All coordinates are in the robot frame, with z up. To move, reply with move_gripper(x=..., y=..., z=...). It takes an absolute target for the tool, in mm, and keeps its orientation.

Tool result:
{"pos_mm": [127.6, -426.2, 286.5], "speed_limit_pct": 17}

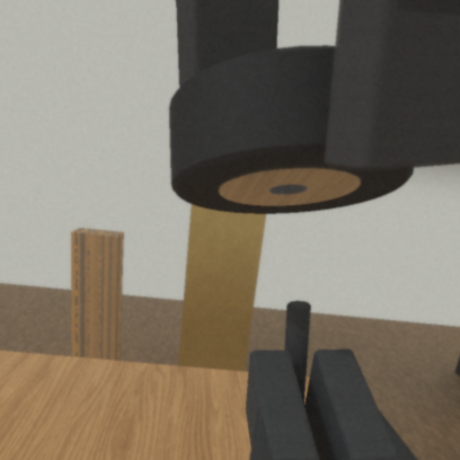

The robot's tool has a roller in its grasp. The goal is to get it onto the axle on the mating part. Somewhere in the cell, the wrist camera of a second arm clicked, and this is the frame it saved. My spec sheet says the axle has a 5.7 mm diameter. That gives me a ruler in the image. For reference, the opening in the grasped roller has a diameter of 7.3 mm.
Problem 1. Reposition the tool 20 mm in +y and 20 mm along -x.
move_gripper(x=107.6, y=-406.2, z=286.5)
